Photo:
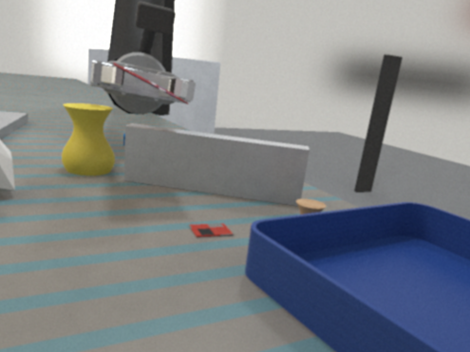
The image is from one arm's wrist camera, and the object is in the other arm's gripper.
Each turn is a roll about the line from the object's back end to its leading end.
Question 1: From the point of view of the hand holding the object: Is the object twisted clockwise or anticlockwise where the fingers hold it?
Anticlockwise

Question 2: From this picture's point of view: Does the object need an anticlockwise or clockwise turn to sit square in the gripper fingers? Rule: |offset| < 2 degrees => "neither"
Anticlockwise

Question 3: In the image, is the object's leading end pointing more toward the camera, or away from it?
Toward

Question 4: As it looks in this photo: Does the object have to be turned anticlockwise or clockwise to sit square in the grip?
Anticlockwise

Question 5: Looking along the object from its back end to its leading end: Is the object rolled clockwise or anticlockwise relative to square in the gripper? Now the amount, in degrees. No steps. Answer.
17 degrees anticlockwise
